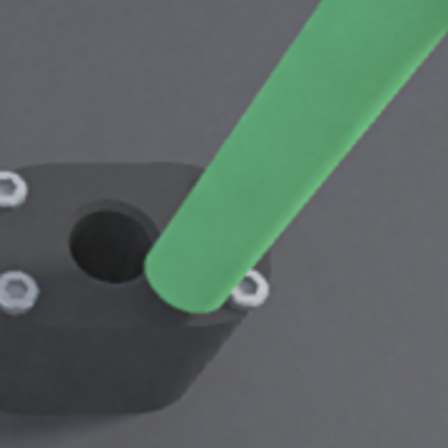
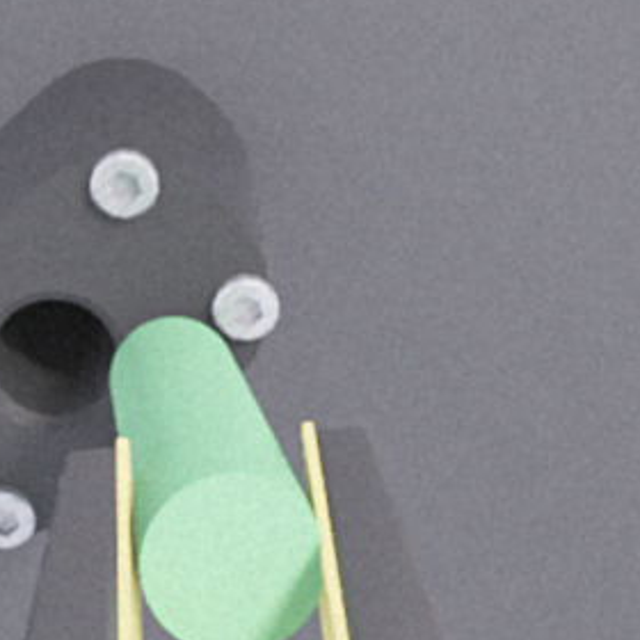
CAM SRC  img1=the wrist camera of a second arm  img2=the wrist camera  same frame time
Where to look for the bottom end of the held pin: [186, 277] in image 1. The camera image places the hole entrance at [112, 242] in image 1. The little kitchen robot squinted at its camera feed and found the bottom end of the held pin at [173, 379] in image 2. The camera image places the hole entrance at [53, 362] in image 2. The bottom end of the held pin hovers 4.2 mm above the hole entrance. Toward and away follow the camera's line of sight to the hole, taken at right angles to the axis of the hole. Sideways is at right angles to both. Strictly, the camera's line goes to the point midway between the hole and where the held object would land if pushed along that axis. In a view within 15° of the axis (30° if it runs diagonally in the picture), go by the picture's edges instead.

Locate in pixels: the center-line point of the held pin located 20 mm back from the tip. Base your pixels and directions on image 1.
[254, 186]
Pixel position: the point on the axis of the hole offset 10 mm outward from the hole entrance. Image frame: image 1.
[128, 207]
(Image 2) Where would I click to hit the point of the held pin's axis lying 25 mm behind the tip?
[188, 425]
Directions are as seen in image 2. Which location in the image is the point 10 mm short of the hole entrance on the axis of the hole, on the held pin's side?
[50, 402]
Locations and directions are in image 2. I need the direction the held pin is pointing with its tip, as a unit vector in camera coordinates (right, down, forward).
[-0.06, -0.22, 0.97]
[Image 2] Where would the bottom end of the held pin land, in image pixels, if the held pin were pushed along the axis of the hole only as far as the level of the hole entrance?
[172, 363]
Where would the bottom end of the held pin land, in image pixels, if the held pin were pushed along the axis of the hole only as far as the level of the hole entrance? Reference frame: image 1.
[177, 290]
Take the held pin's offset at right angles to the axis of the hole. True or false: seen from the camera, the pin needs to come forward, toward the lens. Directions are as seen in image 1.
False
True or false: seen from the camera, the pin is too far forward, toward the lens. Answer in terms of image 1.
True
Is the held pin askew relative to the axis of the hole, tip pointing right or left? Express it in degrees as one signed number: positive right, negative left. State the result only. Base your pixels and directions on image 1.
-4.5
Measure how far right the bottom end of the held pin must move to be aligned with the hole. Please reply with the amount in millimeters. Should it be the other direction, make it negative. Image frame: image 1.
-11.7
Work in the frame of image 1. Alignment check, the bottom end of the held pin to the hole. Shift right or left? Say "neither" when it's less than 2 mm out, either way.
left
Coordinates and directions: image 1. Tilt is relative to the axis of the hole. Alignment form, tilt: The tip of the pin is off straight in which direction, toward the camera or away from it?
The tip is off straight by 12.9° toward the camera.
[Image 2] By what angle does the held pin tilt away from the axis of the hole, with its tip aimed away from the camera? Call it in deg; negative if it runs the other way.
+13.6
